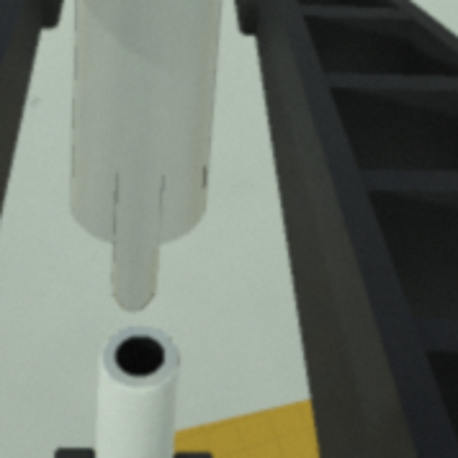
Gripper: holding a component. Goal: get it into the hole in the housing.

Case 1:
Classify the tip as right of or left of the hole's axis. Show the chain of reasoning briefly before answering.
Tip at [133, 301], hole at [139, 355]
Gap along the axis ≈ 8.9 mm
Pushed straight in, it lands at [130, 354]
Its miss has a component of 9.6 px left
Scale that way ≈ 7.43 px/mm
Offset = 9.6 / 7.43 = 1.3 mm
So: left
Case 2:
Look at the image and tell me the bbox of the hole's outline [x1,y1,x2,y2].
[114, 335, 165, 376]
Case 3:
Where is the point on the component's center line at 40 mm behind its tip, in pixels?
[147, 31]
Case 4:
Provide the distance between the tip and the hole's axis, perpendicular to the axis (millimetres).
1.3 mm
